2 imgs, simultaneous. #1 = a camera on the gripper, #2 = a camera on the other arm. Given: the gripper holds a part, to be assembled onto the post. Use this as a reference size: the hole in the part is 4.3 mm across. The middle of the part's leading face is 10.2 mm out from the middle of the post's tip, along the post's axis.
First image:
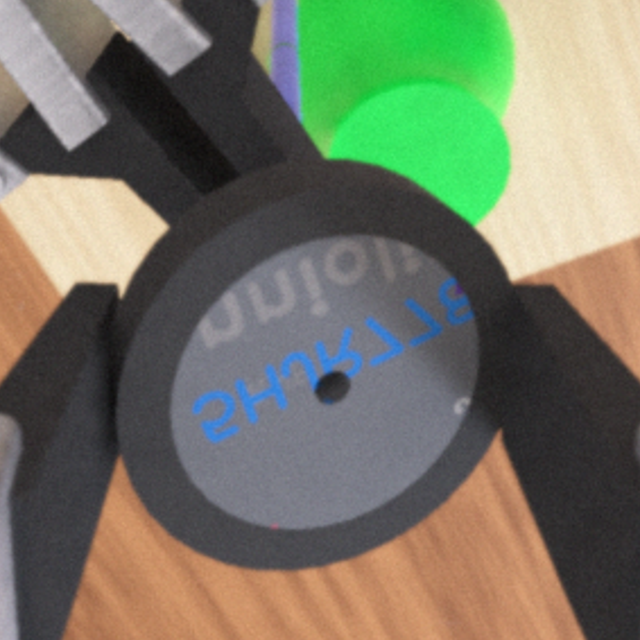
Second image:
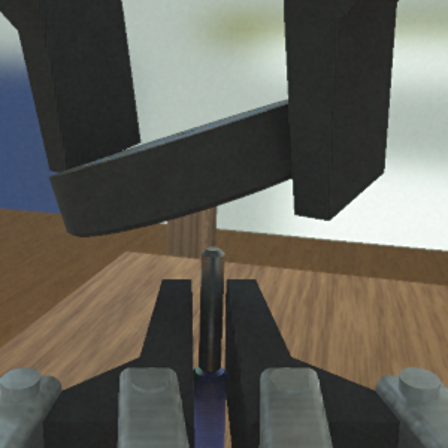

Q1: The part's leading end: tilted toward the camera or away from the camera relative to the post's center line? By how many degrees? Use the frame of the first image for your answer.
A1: Away, 8°
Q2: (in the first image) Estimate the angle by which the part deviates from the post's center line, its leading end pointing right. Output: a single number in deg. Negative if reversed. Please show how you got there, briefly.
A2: Leading end at (303, 343)
10 mm back along its center line: (332, 388)
If it were straight, that would be at (305, 401)
The difference has a component of 27.5 px right
At about 9.0 px/mm, that's 27.5 / 9.0 = 3.1 mm
Its back end leans asin(3.1 / 10) = 18° that way, so its leading end points left
Answer: -18
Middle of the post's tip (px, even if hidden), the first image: (285, 293)
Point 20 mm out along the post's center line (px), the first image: (285, 400)
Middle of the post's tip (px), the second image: (213, 248)
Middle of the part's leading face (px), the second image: (204, 188)
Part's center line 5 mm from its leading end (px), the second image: (195, 160)
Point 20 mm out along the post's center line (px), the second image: (216, 131)
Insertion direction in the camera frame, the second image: [-0.02, 0.99, 0.14]
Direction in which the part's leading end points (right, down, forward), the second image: [0.30, 0.95, 0.06]
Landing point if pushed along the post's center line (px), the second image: (202, 246)
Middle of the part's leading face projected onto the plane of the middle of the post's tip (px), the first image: (302, 293)
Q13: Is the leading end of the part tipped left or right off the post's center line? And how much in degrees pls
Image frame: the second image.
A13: Right, 19°
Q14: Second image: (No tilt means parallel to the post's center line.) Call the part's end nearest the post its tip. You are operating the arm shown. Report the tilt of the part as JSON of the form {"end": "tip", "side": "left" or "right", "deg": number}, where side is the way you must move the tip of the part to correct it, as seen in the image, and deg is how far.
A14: {"end": "tip", "side": "left", "deg": 19}
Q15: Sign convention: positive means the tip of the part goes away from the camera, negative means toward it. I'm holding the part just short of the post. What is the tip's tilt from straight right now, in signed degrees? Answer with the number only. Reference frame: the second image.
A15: -4
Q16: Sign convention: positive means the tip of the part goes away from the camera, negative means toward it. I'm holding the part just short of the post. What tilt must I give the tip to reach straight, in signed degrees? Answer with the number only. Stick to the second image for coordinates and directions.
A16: 4
